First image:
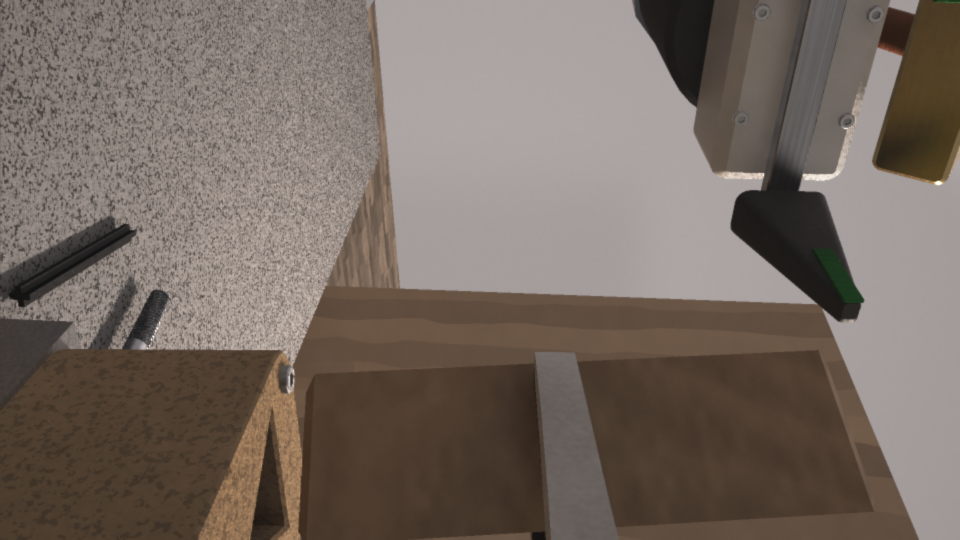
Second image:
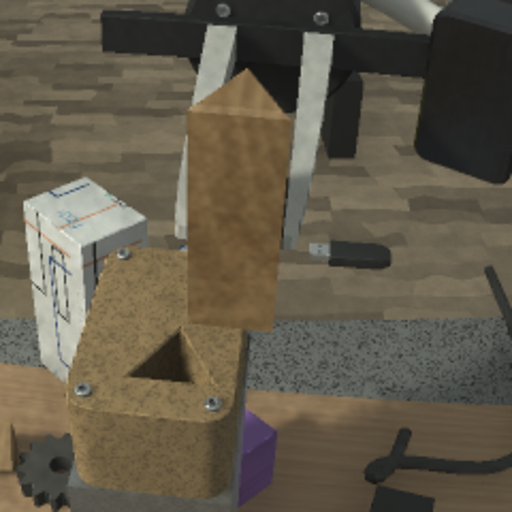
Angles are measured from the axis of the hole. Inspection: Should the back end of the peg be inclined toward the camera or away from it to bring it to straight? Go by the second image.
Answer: The back end should be inclined 5° away from the camera.
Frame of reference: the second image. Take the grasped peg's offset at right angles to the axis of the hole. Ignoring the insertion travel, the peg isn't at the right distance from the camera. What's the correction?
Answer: Bring it closer to the camera.
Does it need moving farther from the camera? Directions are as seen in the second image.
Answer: No.
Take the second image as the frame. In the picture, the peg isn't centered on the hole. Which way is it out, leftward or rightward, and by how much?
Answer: Rightward, 15.6 mm
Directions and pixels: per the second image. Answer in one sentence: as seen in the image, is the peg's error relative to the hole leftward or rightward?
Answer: Its error is rightward.
